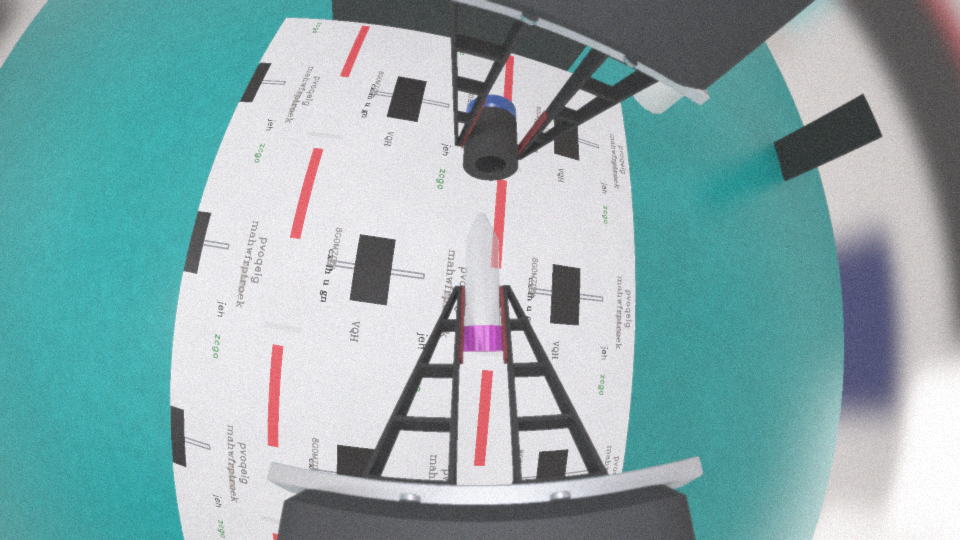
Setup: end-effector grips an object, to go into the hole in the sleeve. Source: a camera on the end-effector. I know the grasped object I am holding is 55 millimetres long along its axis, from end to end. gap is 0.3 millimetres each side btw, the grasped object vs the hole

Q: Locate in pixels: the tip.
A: [481, 214]
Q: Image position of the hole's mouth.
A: [490, 166]
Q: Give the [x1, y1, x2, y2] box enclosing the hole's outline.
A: [475, 156, 506, 174]
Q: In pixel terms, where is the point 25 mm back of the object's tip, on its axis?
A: [482, 273]
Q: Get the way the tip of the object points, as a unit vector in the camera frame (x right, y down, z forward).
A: [-0.01, -0.96, 0.28]
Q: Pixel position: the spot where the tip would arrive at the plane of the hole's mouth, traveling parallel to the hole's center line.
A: [482, 163]
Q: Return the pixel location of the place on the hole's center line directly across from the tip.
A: [490, 215]
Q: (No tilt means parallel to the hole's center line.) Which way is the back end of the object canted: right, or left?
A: It's canted right.
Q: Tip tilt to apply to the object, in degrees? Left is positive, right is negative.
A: -1.8°
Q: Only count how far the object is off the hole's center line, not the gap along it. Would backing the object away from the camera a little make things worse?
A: No
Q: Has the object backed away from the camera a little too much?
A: No
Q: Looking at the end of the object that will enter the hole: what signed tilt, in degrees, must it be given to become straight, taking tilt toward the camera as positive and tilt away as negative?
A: -2.4°
